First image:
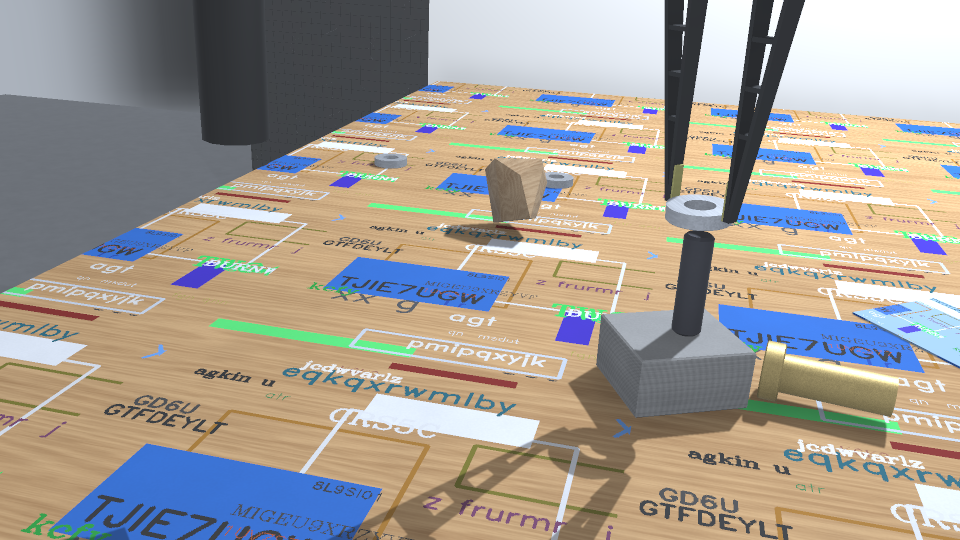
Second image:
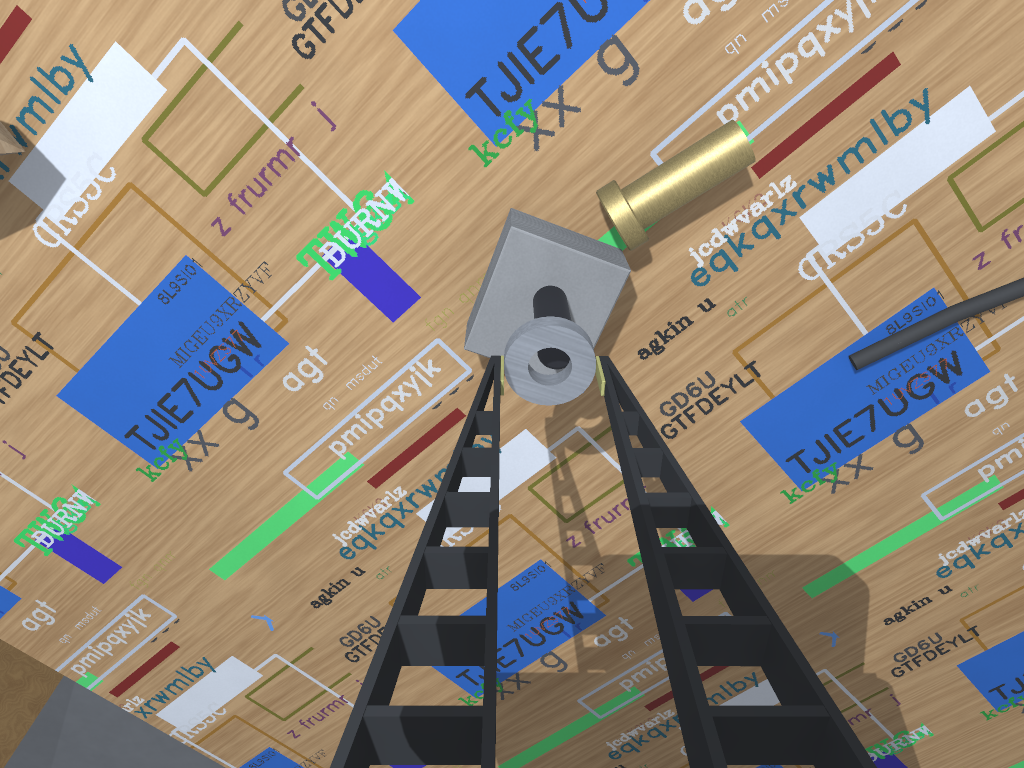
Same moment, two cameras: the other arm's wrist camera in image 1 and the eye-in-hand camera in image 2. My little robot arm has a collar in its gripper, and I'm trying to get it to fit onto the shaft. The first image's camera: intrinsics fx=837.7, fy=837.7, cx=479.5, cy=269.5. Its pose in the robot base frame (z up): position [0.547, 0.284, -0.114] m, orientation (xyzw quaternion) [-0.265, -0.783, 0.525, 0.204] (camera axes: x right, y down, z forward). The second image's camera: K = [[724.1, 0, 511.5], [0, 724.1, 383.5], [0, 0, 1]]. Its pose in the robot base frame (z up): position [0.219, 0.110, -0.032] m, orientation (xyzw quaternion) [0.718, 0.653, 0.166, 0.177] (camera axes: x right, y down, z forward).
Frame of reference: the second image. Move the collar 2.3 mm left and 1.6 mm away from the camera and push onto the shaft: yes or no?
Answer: No. That move goes the wrong way. Tilt the collar's rear end 4° towards the camera, pivoting on its leading end. Shift the collar 2.3 mm right and 1.6 mm away from the camera. Then push it straight on.

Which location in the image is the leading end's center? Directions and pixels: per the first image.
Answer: (698,219)

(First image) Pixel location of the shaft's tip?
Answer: (699,234)

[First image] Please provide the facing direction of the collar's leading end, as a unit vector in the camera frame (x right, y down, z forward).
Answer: [0.01, 0.92, 0.40]

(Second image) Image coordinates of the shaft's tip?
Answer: (557,353)

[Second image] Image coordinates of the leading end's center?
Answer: (549,356)

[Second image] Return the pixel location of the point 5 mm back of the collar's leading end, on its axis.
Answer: (549,365)

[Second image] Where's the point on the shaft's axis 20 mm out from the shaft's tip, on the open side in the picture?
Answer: (562,388)

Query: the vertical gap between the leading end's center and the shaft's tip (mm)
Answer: 4.5

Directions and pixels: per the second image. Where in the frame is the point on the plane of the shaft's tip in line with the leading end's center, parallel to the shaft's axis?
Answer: (548,349)

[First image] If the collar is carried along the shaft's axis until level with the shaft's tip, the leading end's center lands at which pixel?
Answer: (696,231)
